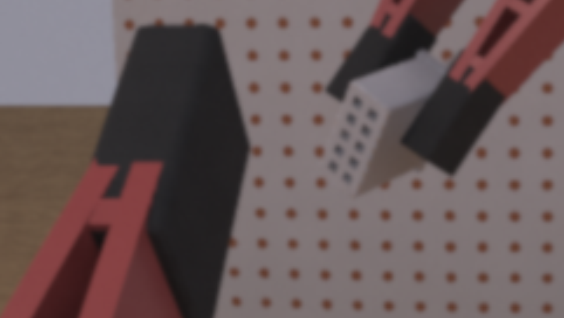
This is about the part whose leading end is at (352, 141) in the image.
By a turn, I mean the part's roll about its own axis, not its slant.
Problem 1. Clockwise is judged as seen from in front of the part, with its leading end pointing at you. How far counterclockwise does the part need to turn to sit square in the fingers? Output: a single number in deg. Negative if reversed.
5

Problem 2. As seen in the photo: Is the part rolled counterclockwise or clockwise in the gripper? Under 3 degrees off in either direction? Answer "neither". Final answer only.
Clockwise

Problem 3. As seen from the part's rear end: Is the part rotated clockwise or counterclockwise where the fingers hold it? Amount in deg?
Counterclockwise, 5 degrees
